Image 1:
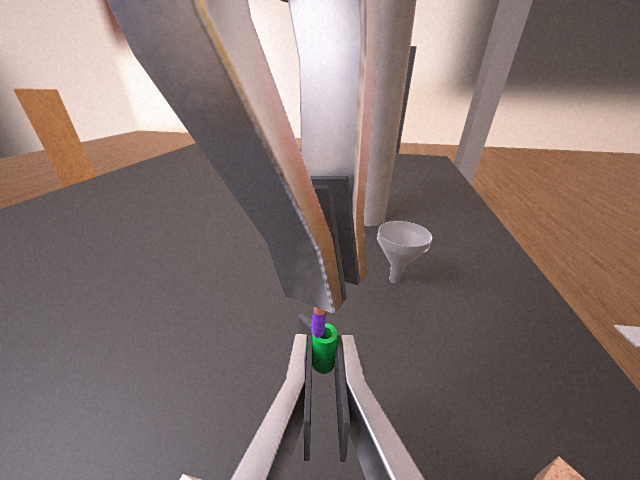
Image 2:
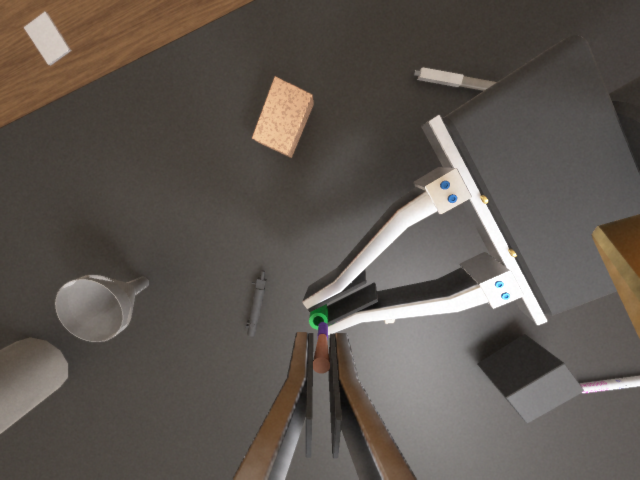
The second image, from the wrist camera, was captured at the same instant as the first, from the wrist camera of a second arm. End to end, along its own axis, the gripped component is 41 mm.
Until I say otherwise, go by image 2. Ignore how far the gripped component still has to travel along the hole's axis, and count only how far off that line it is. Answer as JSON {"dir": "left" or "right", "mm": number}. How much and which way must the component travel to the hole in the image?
{"dir": "left", "mm": 3}

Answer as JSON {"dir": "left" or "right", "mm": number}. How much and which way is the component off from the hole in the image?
{"dir": "right", "mm": 3}

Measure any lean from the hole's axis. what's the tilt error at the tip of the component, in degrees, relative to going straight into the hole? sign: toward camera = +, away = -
-2°

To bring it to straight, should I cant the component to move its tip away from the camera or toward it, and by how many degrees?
Tip toward the camera, 2°

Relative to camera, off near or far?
Far

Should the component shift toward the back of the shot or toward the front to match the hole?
Toward the front

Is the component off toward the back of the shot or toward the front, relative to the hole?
Toward the back
